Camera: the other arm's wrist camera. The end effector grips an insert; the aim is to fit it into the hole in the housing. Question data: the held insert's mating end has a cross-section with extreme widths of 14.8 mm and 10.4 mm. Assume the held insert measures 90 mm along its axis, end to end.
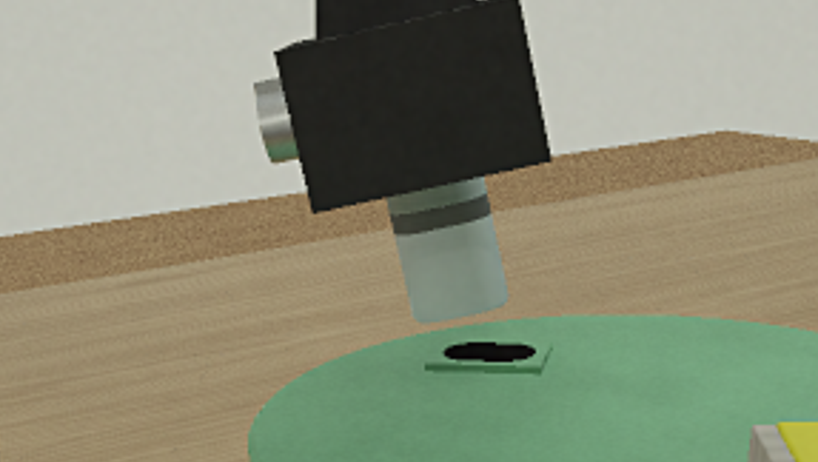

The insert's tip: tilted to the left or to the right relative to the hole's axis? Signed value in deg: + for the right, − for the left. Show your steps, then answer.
Tip at (461, 309)
30 mm back along its center line: (418, 114)
If it were straight, that would be at (455, 110)
The difference has a component of 36.6 px to the left
At about 6.85 px/mm, that's 36.6 / 6.85 = 5.3 mm
Its top leans asin(5.3 / 30) = 10° that way, so its tip points to the right
So: +10

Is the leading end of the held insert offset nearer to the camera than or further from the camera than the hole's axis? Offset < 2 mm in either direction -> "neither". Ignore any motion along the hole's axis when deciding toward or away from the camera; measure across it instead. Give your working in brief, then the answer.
Tip at (461, 309), hole at (489, 352)
Gap along the axis ≈ 11.2 mm
Pushed straight in, it lands at (463, 380)
Its miss has a component of 27.6 px nearer to the camera
Scale that way ≈ 1.86 px/mm
Offset = 27.6 / 1.86 = 14.8 mm
So: nearer

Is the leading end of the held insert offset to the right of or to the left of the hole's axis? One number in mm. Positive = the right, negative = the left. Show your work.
Tip at (461, 309), hole at (489, 352)
Gap along the axis ≈ 11.2 mm
Pushed straight in, it lands at (463, 380)
Its miss has a component of 26.3 px to the left
Scale that way ≈ 6.34 px/mm
Offset = 26.3 / 6.34 = 4.1 mm
So: -4.1

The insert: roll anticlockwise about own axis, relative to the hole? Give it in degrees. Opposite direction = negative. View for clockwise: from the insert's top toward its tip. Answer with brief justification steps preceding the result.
Across its tip, its midline runs from (416, 319) to (507, 299)
Matched to the hole, that would run from (417, 316) to (506, 302)
So it's rolled about 12° anticlockwise
So: +12

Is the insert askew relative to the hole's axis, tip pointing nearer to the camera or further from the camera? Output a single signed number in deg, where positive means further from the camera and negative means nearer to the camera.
-1

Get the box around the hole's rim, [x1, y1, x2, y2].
[442, 342, 535, 361]

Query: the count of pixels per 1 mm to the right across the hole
6.2

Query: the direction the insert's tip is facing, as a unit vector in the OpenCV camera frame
[0.22, 0.95, 0.22]

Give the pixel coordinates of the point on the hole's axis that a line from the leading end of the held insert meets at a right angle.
(487, 285)

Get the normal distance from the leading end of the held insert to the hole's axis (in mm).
15.4 mm
